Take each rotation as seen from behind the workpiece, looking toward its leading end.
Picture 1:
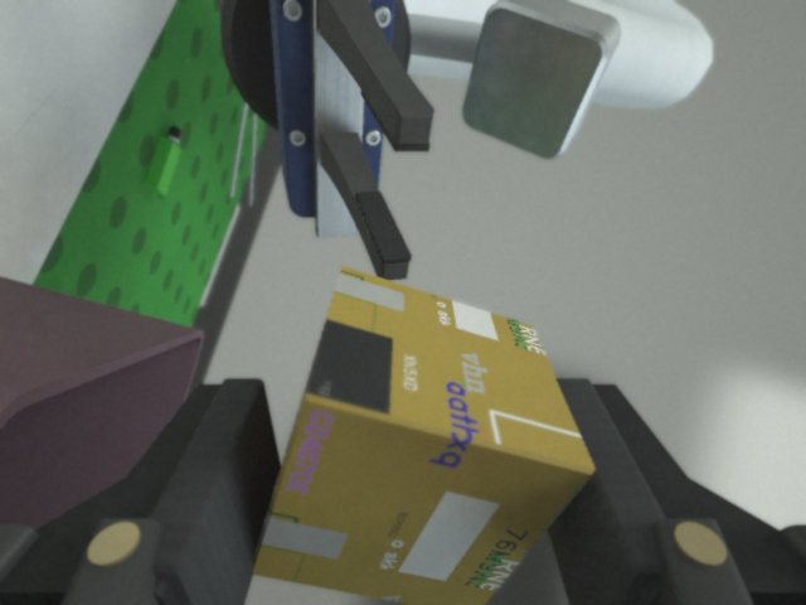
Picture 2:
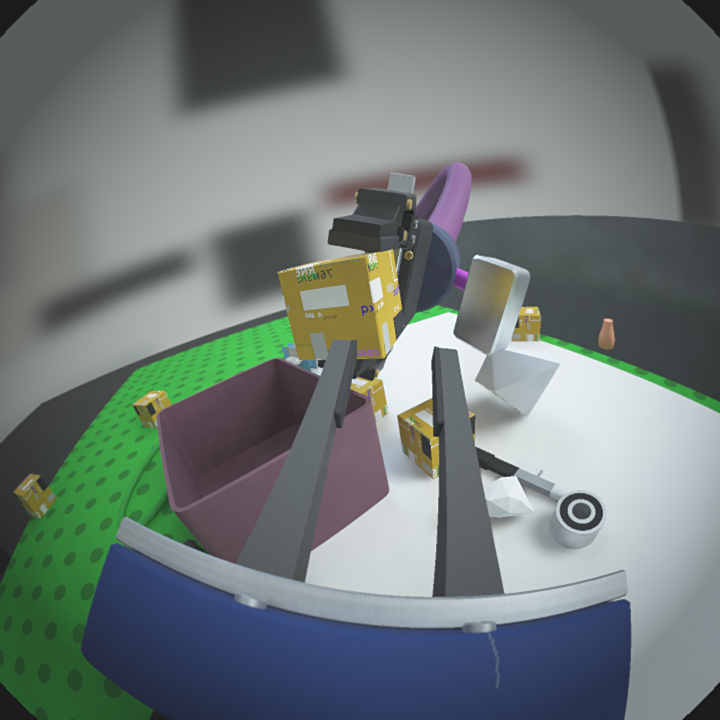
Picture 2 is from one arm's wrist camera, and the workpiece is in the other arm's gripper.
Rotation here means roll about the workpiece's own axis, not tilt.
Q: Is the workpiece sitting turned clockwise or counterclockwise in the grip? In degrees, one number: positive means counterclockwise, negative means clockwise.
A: -19.5
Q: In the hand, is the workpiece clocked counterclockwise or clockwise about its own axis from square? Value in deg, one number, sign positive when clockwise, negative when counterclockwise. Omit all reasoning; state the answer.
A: 19.5
